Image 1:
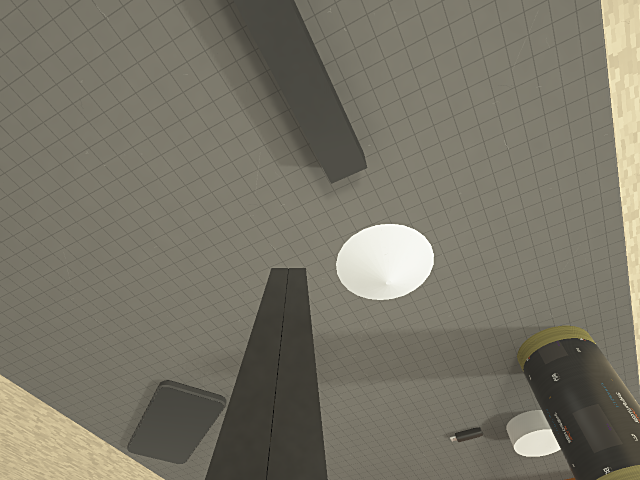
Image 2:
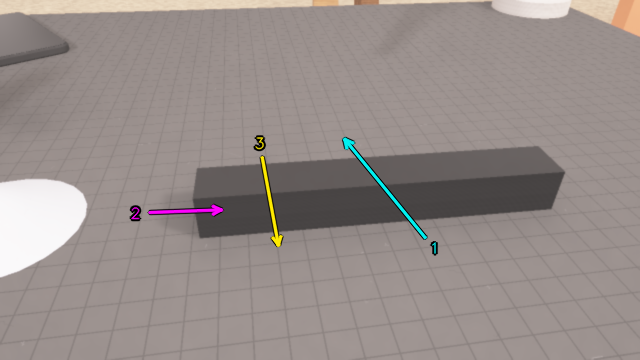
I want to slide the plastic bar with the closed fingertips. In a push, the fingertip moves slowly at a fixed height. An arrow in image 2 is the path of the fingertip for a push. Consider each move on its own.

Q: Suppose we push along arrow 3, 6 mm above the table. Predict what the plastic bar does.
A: It slides, and turns counterclockwise by about 30° (seen from above).

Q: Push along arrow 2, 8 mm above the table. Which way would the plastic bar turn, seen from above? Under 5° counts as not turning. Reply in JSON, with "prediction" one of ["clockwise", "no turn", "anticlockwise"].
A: {"prediction": "no turn"}
